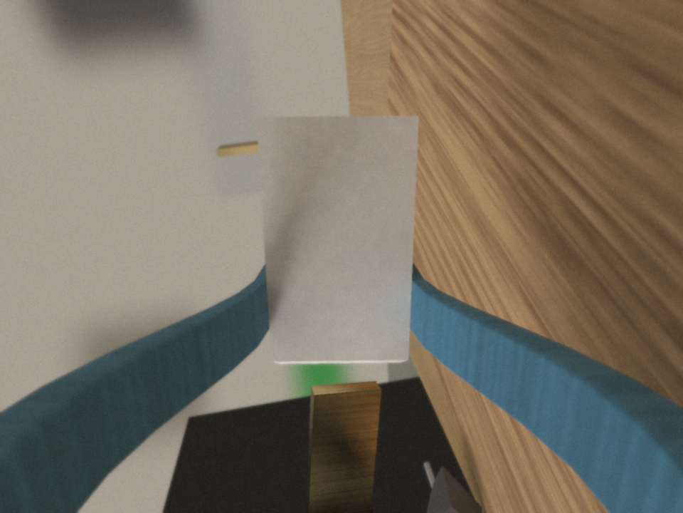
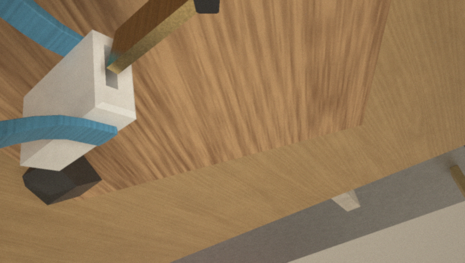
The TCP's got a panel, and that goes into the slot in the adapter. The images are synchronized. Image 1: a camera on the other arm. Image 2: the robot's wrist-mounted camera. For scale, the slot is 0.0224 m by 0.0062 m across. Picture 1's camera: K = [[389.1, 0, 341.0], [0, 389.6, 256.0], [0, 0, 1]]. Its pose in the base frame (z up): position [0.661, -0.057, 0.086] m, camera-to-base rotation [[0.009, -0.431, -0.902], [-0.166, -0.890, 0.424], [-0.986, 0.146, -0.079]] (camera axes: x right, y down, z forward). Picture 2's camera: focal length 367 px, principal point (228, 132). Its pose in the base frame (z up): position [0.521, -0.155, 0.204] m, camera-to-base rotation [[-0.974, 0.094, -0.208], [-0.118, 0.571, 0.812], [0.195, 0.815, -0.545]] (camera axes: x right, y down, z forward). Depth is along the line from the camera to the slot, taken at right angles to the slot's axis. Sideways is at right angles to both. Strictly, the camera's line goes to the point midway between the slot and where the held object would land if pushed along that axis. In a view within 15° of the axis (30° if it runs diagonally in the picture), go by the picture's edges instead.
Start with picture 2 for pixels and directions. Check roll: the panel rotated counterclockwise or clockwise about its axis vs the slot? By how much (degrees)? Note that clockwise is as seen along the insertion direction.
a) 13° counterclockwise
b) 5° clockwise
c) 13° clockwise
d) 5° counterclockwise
c
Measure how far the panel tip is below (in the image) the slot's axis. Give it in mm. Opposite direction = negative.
-3.0
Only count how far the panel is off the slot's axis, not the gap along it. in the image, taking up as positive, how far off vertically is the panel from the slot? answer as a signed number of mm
+3.0 mm
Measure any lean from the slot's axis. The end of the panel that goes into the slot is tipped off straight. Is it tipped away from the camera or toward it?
away
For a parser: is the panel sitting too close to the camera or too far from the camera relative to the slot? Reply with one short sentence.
It is too close to the camera.
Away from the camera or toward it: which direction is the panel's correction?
Away from the camera.
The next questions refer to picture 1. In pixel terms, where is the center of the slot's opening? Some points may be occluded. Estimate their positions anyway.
(345, 354)
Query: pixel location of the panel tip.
(346, 387)
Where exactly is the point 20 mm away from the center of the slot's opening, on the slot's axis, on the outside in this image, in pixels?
(345, 408)
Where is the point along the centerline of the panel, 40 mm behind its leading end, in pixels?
(339, 492)
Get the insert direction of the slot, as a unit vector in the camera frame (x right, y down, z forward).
[-0.01, -0.96, -0.27]
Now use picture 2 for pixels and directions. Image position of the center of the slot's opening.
(110, 66)
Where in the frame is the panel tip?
(116, 52)
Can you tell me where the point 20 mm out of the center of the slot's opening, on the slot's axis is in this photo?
(138, 43)
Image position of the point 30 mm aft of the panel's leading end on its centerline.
(160, 14)
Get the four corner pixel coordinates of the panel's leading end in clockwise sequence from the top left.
(115, 30), (126, 37), (117, 74), (106, 68)
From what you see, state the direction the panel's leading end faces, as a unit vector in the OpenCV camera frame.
[-0.74, 0.35, 0.58]
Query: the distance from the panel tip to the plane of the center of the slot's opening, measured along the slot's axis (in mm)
9.6 mm
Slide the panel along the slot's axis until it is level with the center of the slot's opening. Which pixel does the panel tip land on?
(103, 63)
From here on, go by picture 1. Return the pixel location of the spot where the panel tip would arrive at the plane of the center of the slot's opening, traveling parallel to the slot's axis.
(346, 360)
